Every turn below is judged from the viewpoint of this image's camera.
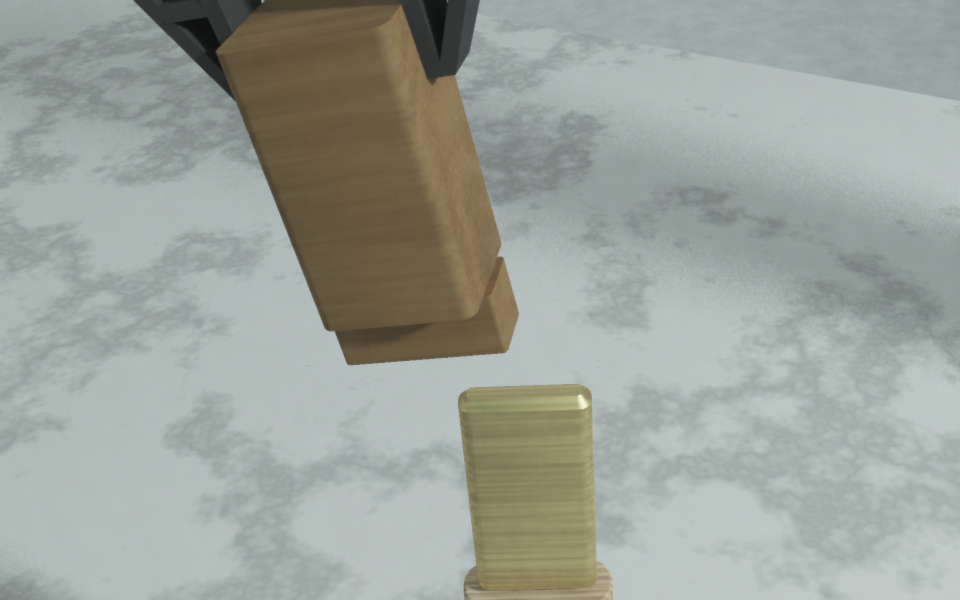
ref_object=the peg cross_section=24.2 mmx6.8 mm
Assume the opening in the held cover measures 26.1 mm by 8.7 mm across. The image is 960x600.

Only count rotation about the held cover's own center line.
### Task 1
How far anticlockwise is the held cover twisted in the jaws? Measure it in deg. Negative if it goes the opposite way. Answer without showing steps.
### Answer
2
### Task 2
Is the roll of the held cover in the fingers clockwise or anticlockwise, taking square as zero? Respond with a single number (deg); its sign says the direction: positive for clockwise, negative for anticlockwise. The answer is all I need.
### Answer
-2
